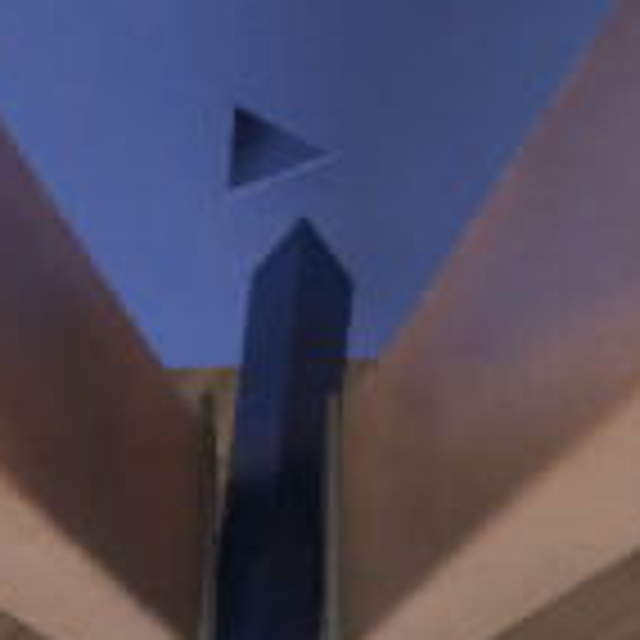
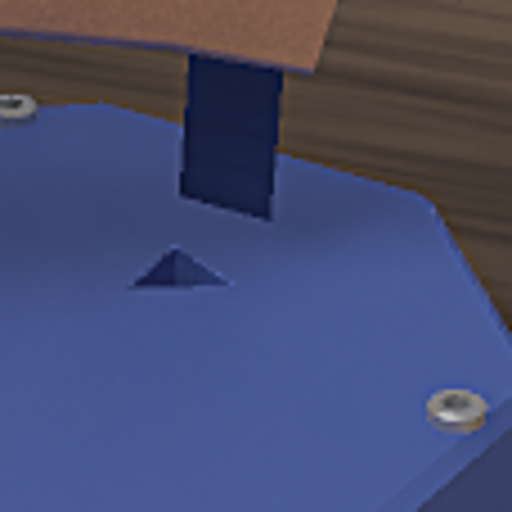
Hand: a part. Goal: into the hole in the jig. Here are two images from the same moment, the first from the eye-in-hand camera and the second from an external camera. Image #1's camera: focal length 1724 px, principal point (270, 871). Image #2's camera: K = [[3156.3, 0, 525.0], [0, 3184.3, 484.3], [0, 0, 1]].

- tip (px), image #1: (303, 257)
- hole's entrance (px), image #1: (264, 154)
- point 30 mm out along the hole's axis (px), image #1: (271, 395)
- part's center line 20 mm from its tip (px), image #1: (285, 421)
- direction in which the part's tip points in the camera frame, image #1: [0.10, -0.93, 0.35]
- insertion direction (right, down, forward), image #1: [-0.02, -0.92, 0.40]
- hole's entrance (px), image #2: (179, 271)
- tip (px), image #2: (235, 195)
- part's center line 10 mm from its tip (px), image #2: (241, 117)
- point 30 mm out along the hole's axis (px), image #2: (177, 17)
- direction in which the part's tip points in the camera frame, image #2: [-0.12, 0.79, 0.59]
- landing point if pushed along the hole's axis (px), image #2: (234, 252)
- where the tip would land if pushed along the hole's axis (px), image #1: (301, 204)
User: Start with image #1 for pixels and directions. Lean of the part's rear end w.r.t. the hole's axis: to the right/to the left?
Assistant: left
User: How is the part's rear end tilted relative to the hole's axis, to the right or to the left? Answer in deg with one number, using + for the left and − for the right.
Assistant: 7
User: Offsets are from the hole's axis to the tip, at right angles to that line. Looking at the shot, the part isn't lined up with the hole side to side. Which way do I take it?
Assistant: Left
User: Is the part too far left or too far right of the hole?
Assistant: right
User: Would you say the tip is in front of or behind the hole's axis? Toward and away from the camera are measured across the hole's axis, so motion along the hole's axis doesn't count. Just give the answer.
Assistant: behind
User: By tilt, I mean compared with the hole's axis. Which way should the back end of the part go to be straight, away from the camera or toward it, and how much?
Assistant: Toward the camera, 3 degrees.
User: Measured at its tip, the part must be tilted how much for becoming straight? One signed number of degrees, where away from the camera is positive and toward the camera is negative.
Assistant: +3°
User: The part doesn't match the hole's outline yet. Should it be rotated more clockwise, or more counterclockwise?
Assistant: It should be rotated more counterclockwise.
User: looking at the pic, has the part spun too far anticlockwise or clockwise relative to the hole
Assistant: clockwise
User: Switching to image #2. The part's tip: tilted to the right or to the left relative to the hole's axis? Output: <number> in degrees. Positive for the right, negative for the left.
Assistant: -4
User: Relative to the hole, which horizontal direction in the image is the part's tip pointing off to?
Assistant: Left
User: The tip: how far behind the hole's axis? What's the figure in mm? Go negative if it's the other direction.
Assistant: 4.8
